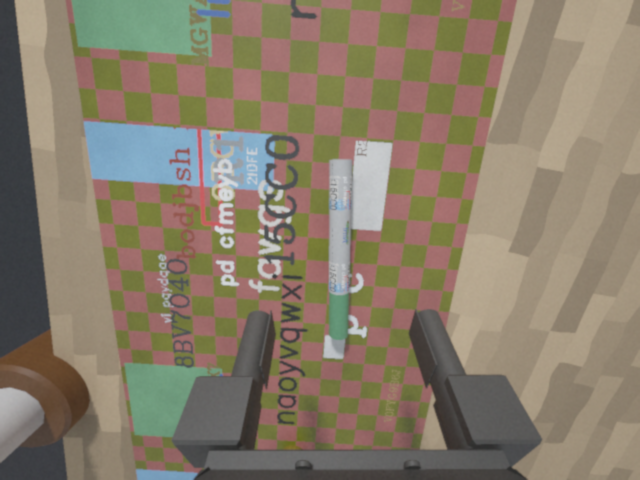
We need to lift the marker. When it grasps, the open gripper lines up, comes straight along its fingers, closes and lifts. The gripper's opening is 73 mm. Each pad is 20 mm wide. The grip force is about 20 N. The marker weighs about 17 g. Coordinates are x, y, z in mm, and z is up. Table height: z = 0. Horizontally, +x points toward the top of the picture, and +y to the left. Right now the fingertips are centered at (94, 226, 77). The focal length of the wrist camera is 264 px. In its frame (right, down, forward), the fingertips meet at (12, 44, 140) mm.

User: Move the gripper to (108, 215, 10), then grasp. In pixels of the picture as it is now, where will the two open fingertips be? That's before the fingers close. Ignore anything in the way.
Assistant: (302, 257) and (398, 256)

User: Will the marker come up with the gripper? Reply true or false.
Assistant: true

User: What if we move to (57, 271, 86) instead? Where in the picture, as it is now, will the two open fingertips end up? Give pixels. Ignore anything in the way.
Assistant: (191, 392) and (326, 392)

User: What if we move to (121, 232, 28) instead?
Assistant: (276, 248) and (382, 246)

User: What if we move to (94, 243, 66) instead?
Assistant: (247, 311) and (374, 310)

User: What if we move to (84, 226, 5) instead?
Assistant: (290, 283) and (380, 283)

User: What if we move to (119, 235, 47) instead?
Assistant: (266, 259) and (384, 258)

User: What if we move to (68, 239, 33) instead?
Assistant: (268, 320) and (370, 319)

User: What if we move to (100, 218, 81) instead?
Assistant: (287, 317) and (429, 316)

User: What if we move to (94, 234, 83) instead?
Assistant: (256, 328) and (398, 327)
